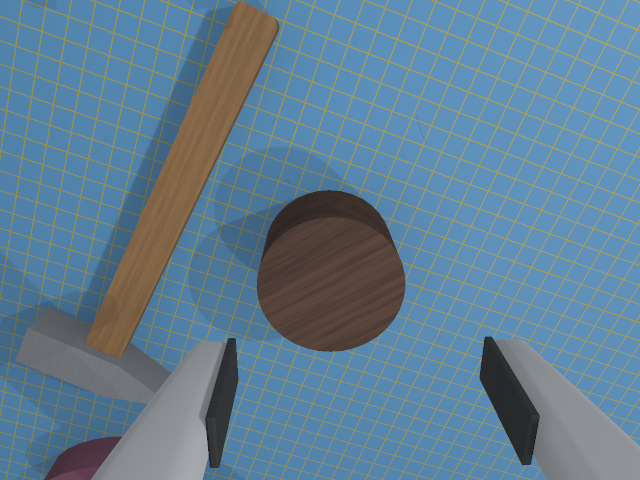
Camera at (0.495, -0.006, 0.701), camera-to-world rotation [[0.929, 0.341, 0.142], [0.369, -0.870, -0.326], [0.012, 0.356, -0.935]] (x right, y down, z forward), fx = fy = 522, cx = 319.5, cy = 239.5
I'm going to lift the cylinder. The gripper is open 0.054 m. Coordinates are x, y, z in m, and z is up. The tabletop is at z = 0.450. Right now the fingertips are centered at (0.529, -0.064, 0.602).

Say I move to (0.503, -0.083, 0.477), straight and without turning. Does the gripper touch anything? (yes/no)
yes

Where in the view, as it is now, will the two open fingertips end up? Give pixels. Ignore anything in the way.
(205, 216) and (326, 216)

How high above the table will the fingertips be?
0.027 m

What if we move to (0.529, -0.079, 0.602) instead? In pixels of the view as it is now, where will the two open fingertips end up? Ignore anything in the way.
(216, 412) and (450, 410)

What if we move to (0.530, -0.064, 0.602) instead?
(242, 360) and (486, 358)
